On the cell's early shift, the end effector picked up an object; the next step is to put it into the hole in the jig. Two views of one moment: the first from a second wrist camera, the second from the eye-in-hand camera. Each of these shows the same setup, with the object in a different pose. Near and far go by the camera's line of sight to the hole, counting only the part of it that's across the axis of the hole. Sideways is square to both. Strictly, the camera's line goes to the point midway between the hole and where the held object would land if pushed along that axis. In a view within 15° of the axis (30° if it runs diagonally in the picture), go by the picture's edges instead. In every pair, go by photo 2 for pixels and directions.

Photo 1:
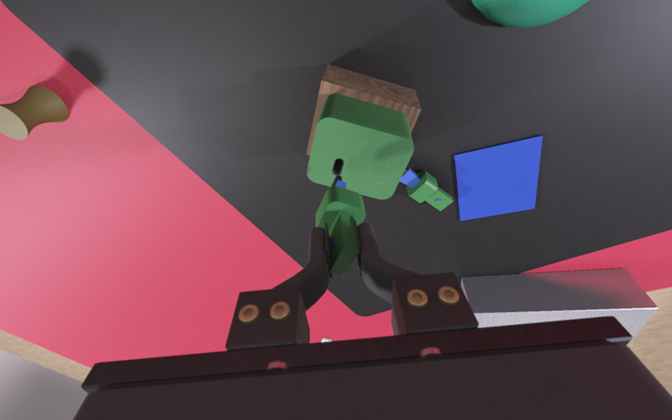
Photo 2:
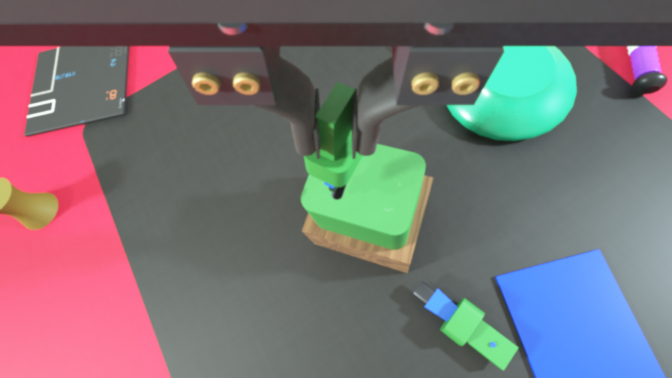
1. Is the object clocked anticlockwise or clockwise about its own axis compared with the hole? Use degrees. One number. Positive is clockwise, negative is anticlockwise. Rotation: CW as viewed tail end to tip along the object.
9

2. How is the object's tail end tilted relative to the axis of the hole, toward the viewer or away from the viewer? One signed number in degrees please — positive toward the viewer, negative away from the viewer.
0

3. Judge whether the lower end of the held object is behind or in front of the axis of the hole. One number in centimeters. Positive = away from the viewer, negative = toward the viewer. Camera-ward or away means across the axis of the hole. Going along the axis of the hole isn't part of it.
-0.2

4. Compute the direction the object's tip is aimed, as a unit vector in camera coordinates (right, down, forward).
[0.00, 0.39, 0.92]

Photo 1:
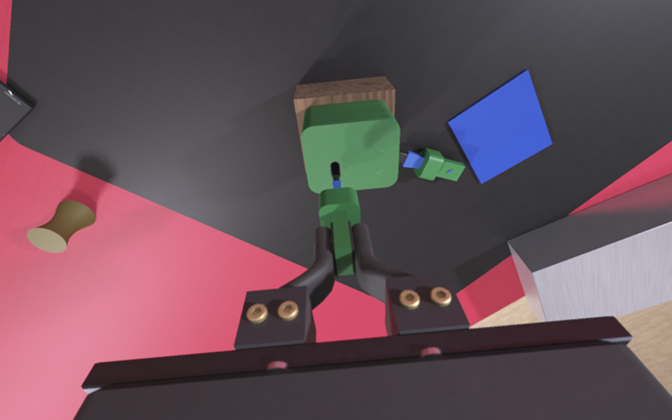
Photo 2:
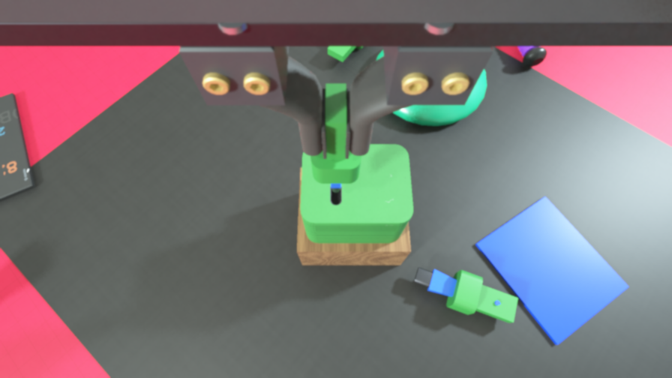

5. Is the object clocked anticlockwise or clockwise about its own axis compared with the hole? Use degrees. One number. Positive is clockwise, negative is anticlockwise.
0

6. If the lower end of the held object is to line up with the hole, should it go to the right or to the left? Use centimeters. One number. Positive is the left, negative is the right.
0.0

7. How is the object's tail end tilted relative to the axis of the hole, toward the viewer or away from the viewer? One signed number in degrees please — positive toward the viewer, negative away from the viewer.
0

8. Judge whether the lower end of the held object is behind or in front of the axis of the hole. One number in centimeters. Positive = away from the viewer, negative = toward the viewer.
0.0

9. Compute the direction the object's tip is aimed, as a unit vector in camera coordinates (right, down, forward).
[0.00, 0.39, 0.92]

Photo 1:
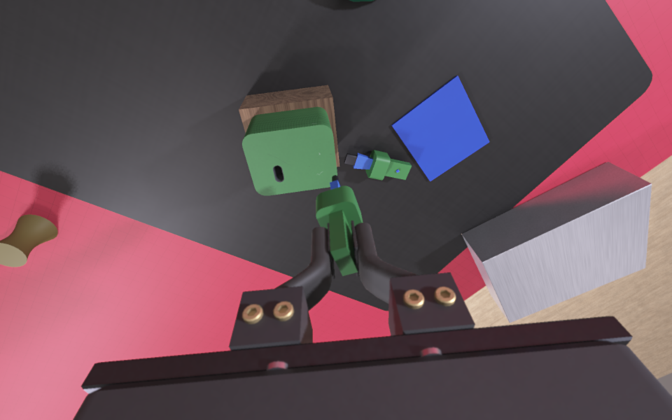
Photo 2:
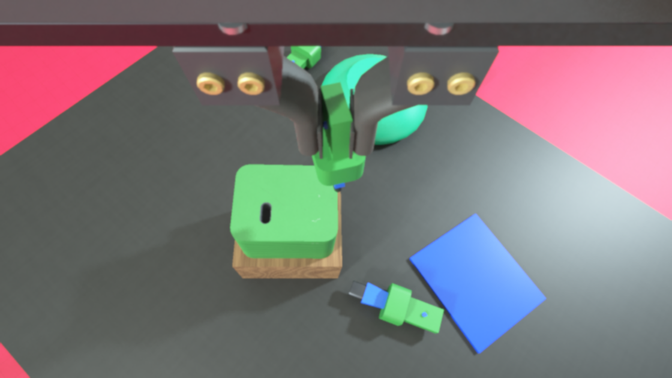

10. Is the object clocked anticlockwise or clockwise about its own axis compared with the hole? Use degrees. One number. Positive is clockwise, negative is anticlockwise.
-13

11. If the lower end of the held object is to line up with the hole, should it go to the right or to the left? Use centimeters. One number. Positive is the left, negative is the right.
3.1

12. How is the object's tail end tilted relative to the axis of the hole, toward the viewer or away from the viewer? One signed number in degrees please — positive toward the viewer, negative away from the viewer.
0

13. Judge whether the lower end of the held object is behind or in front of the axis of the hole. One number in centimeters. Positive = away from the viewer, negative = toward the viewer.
0.1

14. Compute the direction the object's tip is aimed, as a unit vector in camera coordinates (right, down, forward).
[0.00, 0.39, 0.92]

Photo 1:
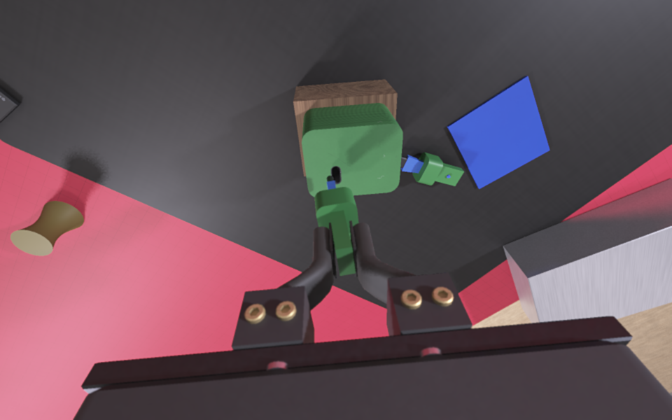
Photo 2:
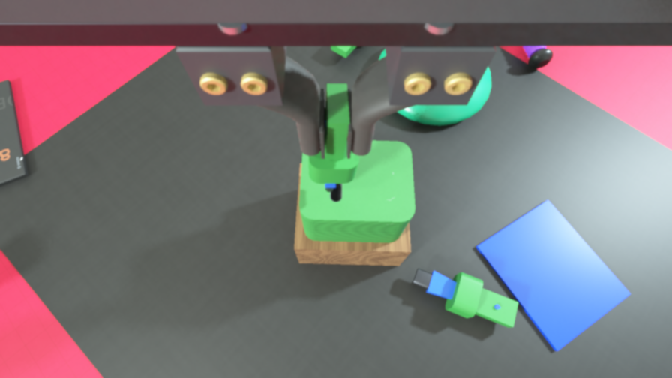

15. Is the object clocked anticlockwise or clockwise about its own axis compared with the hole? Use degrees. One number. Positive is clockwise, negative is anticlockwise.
-4

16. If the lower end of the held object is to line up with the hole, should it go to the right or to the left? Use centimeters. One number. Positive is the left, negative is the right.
-0.3

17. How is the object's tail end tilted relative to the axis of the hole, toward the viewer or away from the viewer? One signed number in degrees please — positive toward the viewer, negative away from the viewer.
0

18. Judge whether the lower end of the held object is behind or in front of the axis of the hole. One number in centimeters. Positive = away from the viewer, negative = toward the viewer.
0.0

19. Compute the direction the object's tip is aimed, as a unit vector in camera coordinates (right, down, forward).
[-0.07, 0.39, 0.92]

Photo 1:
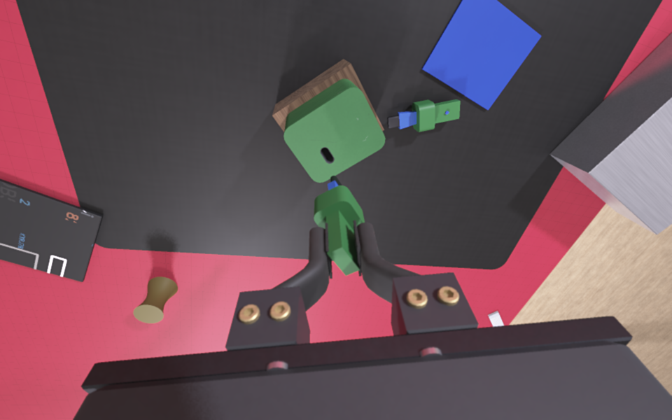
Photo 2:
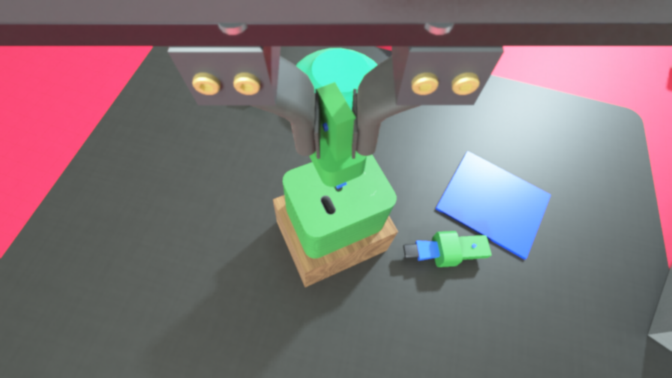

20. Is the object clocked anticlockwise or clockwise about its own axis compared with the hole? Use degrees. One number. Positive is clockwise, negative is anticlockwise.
0

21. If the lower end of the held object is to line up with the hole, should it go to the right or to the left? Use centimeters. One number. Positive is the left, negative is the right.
0.2

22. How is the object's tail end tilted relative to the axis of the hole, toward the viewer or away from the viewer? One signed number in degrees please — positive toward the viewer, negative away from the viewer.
5

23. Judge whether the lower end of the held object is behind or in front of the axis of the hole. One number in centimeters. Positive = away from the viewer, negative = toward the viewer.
-0.3

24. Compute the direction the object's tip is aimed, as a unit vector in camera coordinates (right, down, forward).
[0.00, 0.39, 0.92]
